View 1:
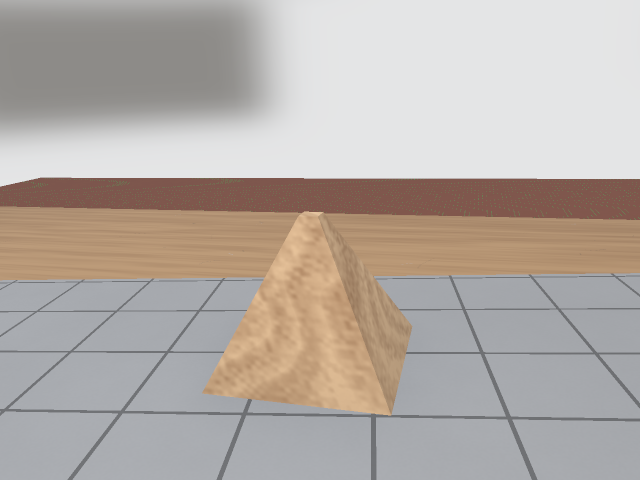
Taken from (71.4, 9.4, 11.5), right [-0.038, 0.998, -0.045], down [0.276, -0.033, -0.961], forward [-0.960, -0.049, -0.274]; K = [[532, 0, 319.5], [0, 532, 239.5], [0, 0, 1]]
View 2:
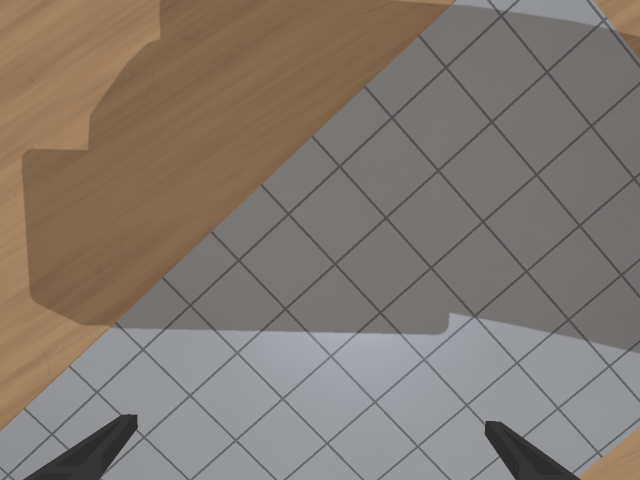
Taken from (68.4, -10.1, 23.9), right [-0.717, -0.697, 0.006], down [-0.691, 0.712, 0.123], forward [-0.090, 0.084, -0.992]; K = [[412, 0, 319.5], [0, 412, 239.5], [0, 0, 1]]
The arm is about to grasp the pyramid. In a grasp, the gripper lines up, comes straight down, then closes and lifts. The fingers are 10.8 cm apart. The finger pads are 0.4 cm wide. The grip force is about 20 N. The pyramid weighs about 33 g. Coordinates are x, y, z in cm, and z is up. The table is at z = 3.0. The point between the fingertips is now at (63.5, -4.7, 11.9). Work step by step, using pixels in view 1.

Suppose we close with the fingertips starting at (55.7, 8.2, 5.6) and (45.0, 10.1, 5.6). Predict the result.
Open fingertips: (309, 282) and (359, 207)
Their height above the table: 2.6 cm
Way in: a finger hits the pyramid at (312, 214).
Answer: A finger hits the pyramid on the way in.
